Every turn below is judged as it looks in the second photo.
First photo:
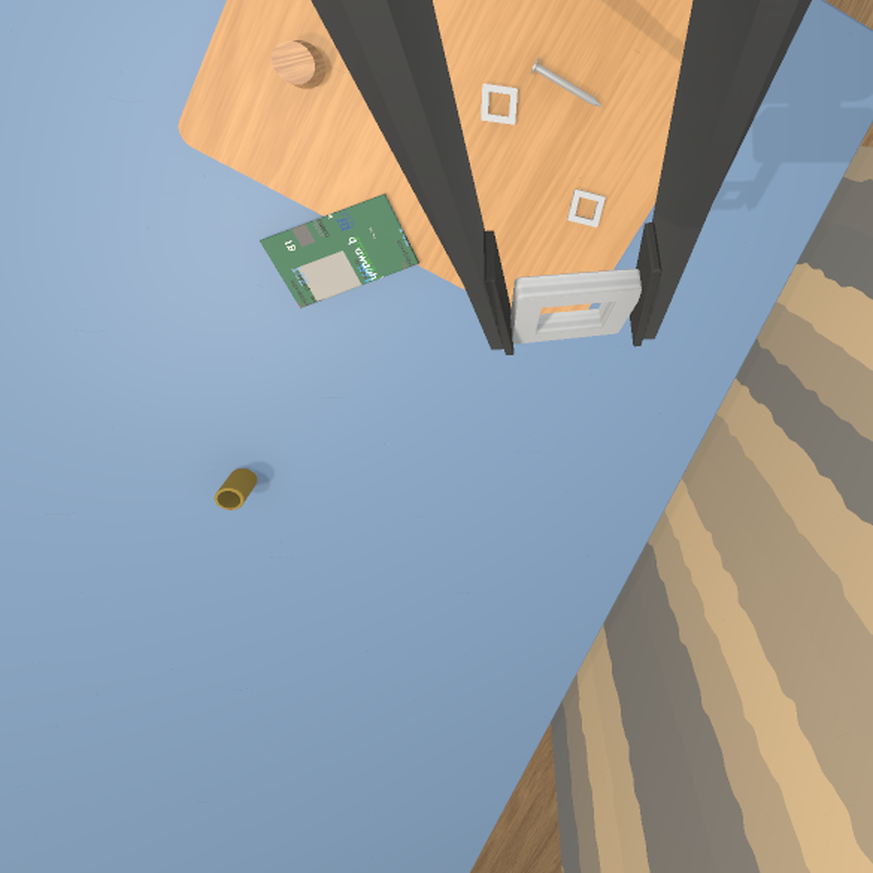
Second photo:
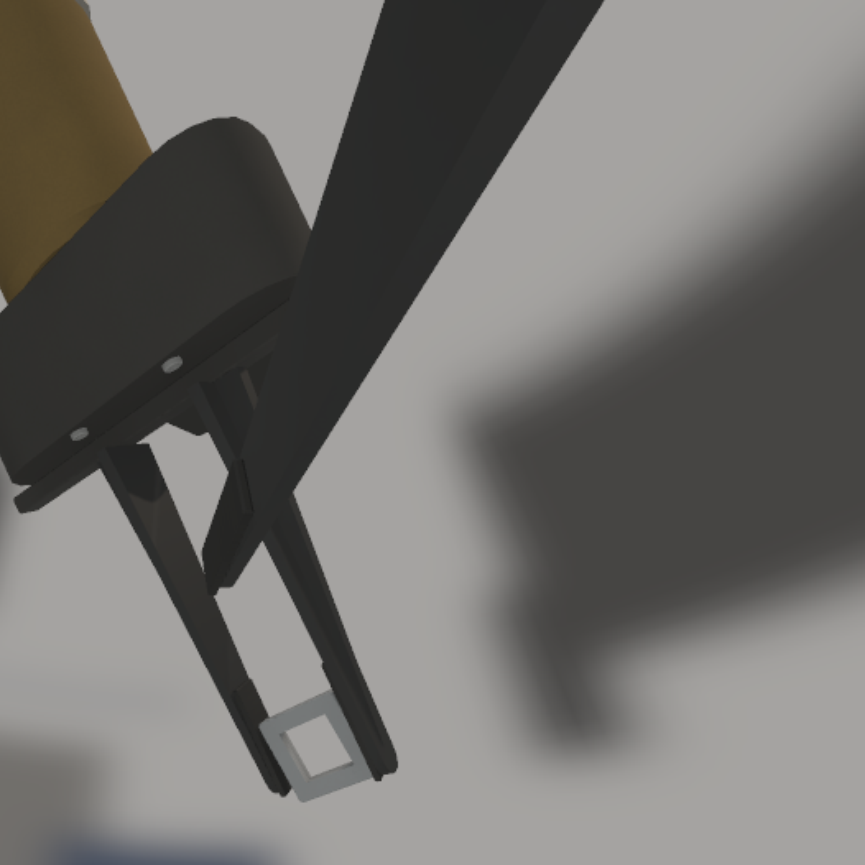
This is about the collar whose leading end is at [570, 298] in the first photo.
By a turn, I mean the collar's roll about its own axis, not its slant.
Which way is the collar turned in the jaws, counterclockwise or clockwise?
Counterclockwise
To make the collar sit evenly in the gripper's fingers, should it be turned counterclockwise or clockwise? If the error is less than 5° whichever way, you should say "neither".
Clockwise
